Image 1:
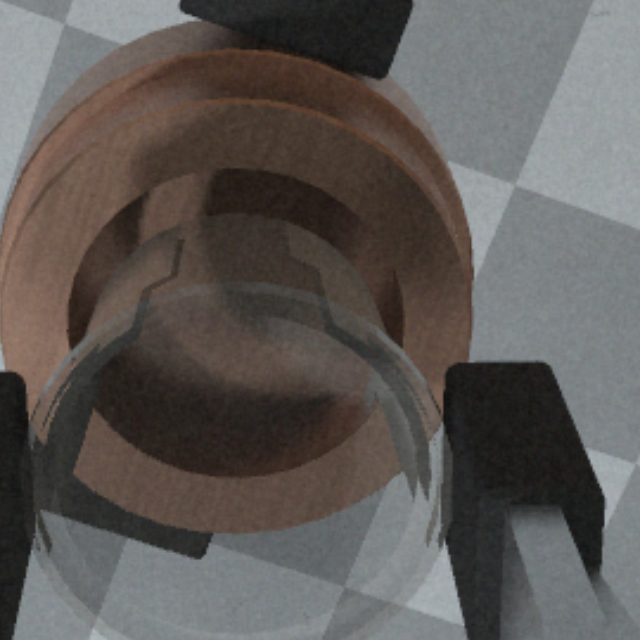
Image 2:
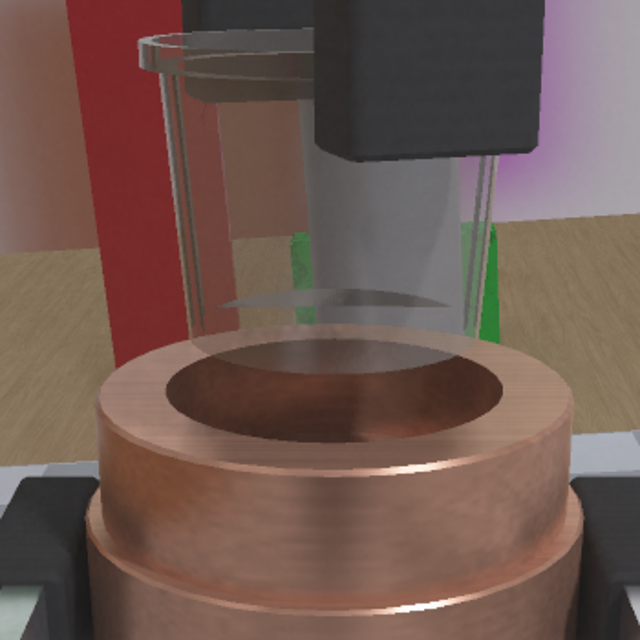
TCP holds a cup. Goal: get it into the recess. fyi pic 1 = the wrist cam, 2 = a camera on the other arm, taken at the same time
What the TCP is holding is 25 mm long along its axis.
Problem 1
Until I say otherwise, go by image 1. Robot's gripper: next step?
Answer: It's lined up and straight, so push it straight in.
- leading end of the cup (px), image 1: (235, 351)
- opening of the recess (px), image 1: (235, 328)
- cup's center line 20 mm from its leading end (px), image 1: (236, 461)
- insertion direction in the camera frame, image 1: [0.00, -0.35, 0.94]
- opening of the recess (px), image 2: (334, 384)
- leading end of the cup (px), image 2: (334, 331)
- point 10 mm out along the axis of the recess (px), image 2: (334, 275)
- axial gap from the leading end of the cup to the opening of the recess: 5.0 mm
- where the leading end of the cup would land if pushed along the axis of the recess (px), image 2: (334, 384)
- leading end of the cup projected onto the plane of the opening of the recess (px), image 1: (235, 328)
